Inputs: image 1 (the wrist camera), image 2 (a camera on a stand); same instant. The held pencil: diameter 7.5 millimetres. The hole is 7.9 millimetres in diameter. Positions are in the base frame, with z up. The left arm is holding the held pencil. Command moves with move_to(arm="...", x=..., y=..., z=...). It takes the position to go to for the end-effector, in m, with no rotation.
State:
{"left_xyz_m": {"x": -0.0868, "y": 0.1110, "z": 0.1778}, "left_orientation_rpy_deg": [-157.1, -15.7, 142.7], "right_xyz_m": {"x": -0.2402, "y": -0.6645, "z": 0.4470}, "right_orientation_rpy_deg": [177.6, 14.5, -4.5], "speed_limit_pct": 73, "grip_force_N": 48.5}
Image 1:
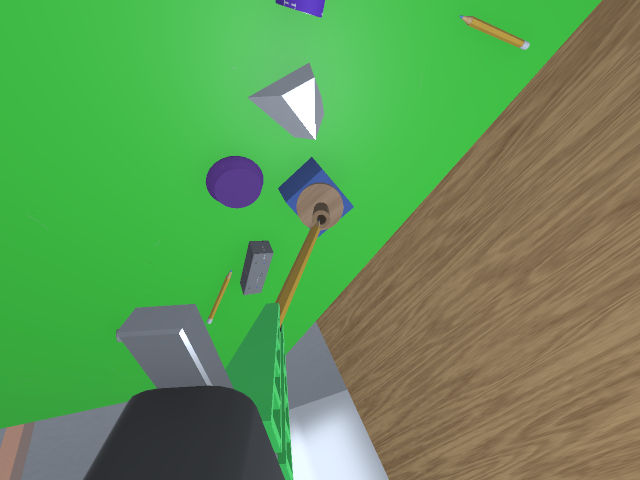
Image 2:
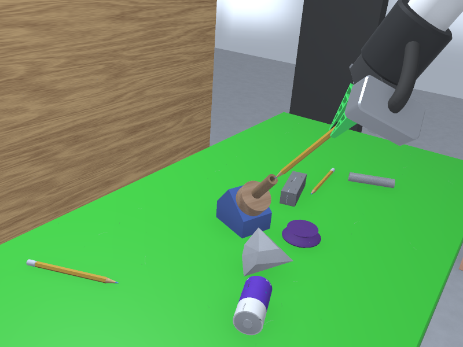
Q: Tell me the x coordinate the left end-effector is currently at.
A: -0.0868
